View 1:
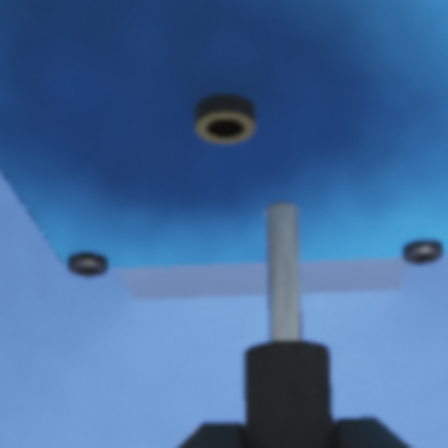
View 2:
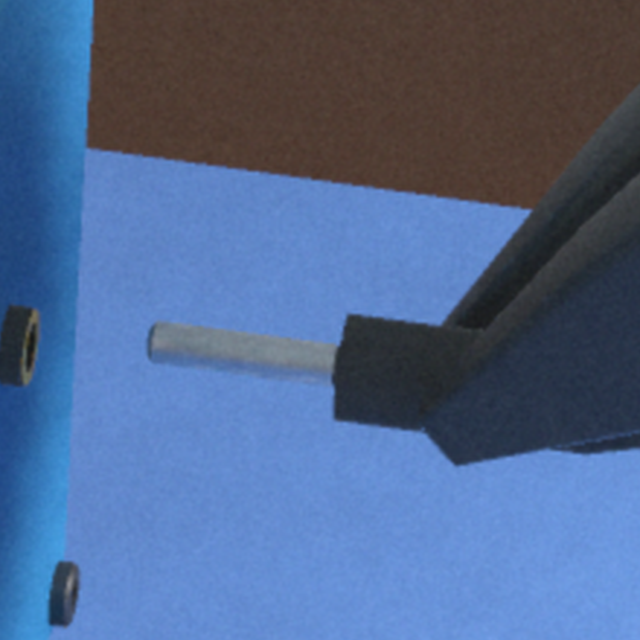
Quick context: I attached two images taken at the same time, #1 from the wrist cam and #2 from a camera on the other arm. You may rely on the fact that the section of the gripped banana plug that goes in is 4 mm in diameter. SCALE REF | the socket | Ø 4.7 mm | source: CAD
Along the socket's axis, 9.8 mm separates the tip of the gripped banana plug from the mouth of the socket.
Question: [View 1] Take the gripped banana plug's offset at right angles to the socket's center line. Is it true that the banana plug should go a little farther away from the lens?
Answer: No
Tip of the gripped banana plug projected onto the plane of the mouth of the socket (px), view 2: [45, 327]
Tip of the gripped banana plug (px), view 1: [281, 206]
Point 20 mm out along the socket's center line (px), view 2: [247, 376]
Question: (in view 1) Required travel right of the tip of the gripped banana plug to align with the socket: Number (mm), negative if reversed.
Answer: -6.4
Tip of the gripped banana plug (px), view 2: [149, 341]
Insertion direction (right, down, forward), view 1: [-0.03, -0.98, 0.19]
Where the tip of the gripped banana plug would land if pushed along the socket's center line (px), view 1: [279, 130]
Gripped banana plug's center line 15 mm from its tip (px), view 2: [309, 362]
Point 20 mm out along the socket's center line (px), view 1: [228, 286]
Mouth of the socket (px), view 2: [30, 347]
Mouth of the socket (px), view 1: [225, 128]
